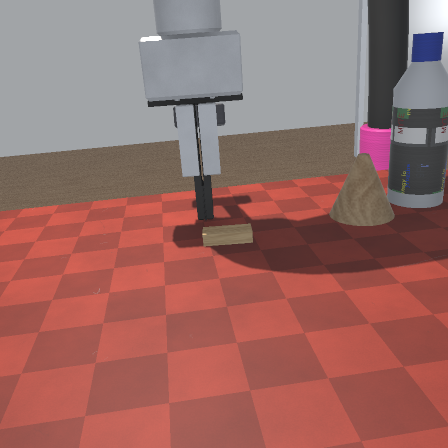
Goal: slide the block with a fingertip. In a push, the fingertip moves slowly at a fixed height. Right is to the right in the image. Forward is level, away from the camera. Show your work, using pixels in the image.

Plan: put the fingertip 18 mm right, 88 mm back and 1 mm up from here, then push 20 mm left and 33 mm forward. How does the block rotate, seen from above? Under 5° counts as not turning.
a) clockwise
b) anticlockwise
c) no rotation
Center of mass: [227, 234]
Path: [222, 247] to [202, 235]
Looking along the push, its line passes 20 mm left of the center of mass.
Pushing on the left turns it clockwise.
Answer: a
